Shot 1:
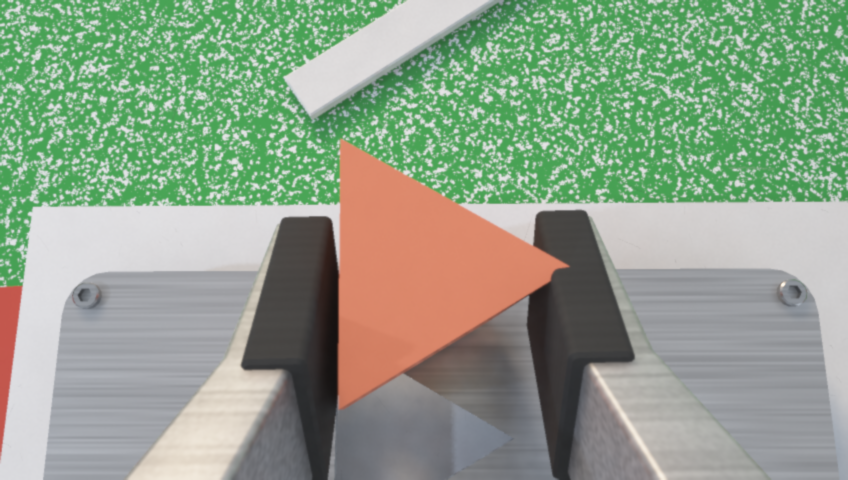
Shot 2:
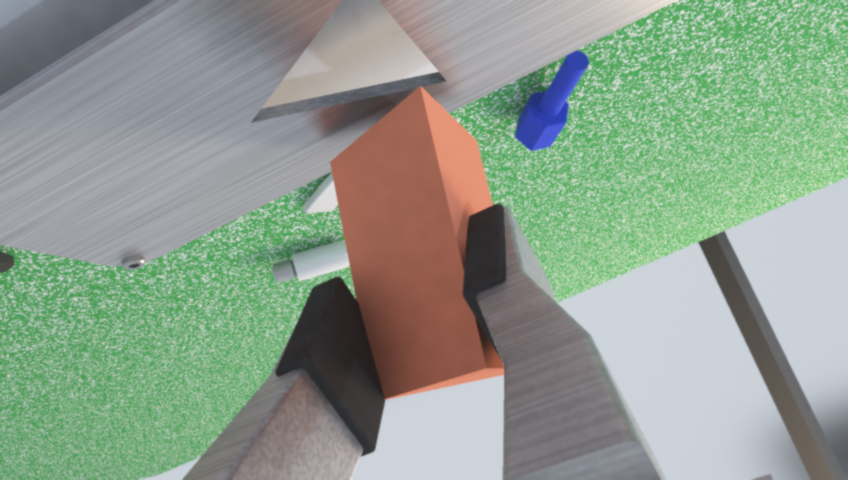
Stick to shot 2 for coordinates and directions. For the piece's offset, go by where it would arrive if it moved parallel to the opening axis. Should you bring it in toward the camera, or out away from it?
In toward the camera
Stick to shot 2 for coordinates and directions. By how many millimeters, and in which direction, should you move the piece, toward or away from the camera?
23.2 mm toward the camera
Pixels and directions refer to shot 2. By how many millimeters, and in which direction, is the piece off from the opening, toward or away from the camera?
23.2 mm away from the camera
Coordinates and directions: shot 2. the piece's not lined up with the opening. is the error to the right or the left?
to the right
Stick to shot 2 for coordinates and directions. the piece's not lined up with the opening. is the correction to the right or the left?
to the left
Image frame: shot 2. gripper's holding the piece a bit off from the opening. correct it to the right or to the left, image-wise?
to the left
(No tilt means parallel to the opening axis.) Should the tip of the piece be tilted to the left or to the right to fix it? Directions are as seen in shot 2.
The tip should be tilted to the left.
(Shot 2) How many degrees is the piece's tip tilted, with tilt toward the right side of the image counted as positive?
6°
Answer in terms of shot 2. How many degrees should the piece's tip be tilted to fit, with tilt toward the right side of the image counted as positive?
-6°
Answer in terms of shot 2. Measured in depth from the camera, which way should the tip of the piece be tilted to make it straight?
Away from the camera
